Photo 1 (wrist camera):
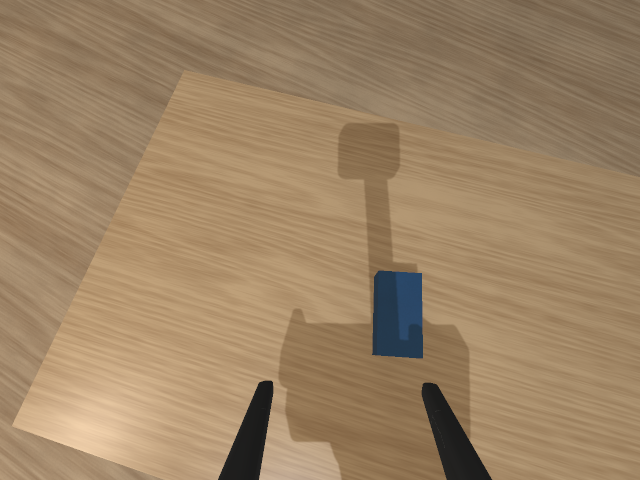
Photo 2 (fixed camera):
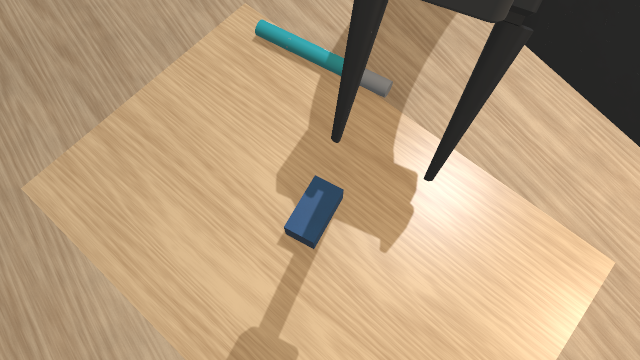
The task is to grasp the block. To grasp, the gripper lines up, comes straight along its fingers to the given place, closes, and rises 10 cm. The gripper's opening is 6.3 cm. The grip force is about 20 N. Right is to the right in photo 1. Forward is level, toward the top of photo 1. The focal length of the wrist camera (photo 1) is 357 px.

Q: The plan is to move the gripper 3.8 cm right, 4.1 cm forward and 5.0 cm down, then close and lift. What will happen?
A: It's held firmly, and lifts cleanly.

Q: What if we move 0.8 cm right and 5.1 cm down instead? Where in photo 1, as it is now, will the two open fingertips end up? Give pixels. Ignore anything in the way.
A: (299, 377) and (412, 379)

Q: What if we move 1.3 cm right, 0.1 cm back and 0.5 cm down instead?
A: (305, 389) and (450, 391)
